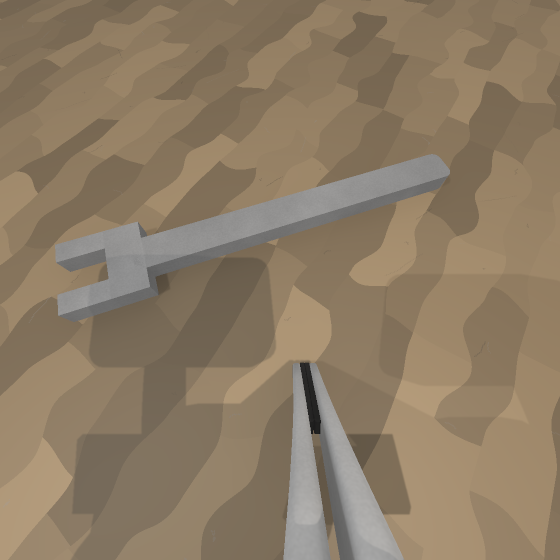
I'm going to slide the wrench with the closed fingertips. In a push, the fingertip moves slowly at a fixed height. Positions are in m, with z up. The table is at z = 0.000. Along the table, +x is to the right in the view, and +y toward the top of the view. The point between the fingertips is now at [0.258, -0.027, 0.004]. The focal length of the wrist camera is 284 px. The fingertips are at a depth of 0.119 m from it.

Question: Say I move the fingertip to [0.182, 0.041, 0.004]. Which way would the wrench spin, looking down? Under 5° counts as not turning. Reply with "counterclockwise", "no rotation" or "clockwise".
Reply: clockwise

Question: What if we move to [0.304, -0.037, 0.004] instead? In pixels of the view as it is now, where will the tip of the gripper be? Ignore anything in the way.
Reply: [417, 393]

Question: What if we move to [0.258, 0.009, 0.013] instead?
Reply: [302, 281]

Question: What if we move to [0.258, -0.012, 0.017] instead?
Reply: [305, 326]

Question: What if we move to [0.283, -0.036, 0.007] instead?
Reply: [368, 391]

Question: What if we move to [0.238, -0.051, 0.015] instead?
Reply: [250, 436]

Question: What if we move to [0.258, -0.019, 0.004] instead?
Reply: [303, 348]

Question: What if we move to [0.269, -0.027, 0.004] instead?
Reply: [329, 367]
